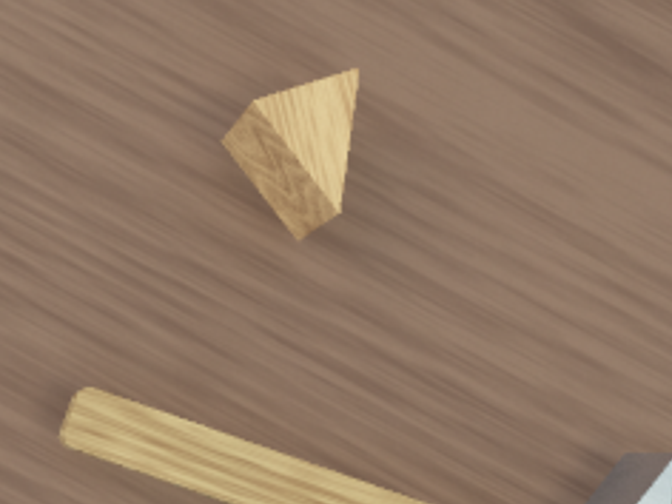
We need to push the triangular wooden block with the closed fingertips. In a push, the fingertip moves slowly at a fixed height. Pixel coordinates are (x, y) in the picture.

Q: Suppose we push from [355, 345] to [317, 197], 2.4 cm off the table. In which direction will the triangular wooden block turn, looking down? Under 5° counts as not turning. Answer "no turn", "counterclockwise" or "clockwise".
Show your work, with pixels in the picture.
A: In the picture, it goes mostly up.
The center of mass is at [296, 147]. Projected to the push's height, it's at [302, 141].
The push's line passes through the center of mass.
Pushing up, through the center of mass, slides it with almost no turn.
Answer: no turn
